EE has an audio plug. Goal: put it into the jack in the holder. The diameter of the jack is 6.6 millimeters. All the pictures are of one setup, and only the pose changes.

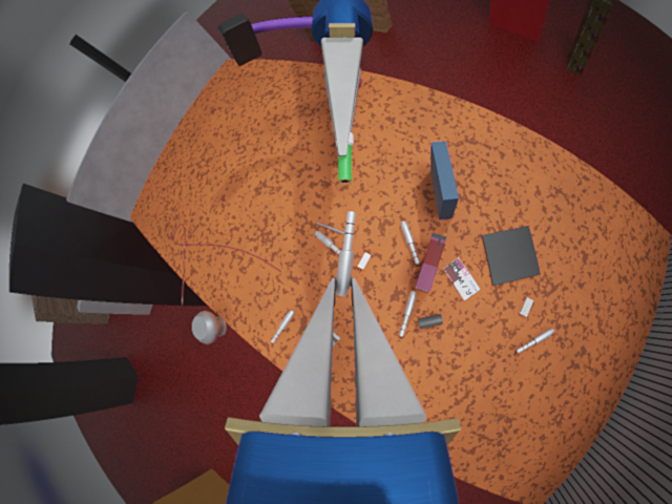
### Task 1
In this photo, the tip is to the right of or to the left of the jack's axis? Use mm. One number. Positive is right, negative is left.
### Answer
4.7
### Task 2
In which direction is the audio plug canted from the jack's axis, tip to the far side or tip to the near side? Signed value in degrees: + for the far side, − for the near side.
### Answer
0.6
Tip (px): (351, 212)

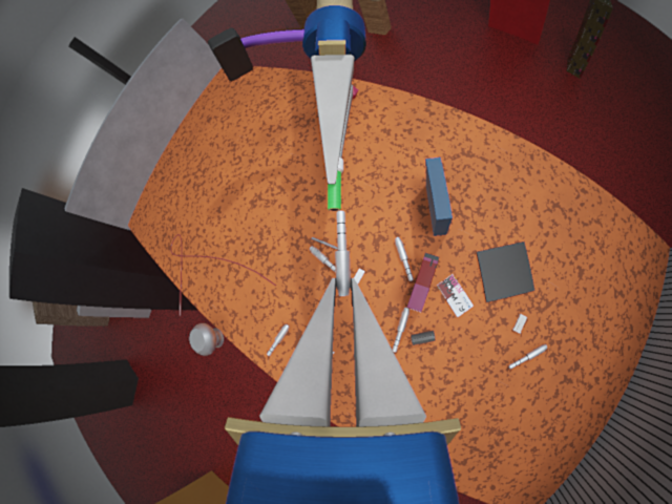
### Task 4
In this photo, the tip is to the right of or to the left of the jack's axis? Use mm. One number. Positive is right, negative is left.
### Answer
4.9
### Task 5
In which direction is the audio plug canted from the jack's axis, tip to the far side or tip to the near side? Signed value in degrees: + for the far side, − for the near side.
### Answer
0.1
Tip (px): (340, 211)

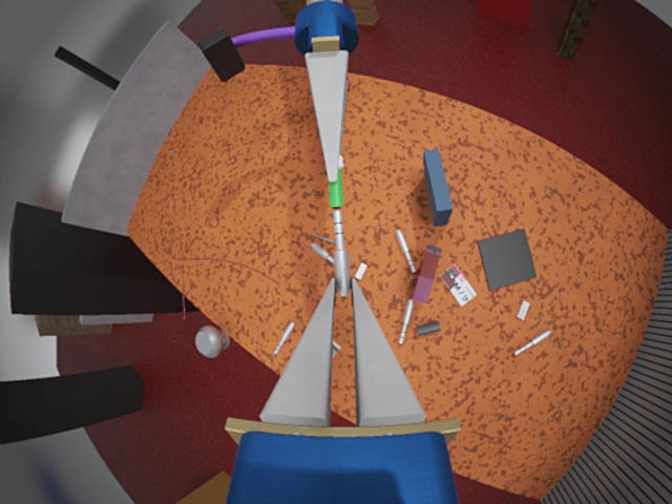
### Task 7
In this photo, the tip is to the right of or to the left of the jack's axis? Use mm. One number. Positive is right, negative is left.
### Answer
0.2
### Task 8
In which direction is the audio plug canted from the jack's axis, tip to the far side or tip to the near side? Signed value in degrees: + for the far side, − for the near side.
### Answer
0.7
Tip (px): (337, 211)
